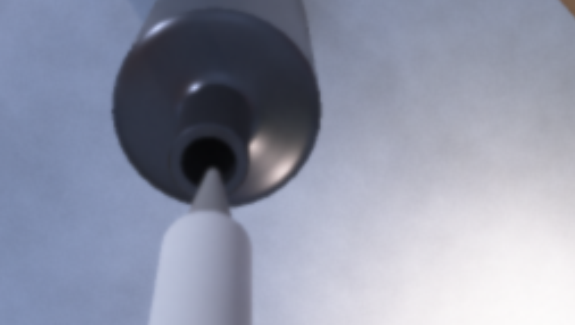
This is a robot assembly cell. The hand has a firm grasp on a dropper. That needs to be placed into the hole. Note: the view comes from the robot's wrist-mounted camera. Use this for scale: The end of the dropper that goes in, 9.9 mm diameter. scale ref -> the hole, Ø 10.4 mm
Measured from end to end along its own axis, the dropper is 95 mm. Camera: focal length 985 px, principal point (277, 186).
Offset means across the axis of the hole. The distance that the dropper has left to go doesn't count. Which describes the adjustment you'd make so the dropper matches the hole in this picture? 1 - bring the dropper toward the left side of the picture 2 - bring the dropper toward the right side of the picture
1
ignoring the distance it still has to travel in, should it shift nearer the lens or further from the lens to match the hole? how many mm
further from the lens, 1 mm
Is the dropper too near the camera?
Yes
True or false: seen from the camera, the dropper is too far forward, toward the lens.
True
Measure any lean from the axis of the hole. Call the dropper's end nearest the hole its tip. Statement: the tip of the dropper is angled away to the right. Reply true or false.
false
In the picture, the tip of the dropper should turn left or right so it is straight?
right
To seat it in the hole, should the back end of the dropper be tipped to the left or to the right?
left
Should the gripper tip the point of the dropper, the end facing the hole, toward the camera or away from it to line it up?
Away from it
